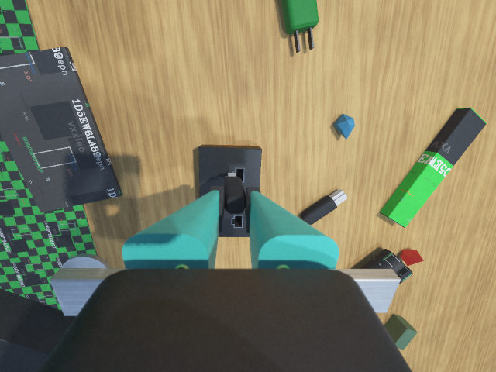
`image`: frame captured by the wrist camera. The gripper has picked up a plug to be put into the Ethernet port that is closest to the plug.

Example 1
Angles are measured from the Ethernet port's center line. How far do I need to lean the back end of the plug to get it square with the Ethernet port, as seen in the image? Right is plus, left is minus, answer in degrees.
-4°
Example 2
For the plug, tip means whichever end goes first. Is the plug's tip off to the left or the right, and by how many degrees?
The left, 4°
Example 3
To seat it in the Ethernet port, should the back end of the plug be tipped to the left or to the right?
left
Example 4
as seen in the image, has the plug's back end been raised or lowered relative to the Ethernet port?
it's been lowered.
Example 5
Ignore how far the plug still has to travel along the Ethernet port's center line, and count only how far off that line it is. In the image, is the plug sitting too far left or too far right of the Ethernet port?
Left
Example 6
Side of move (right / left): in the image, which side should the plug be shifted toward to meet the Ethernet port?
Right
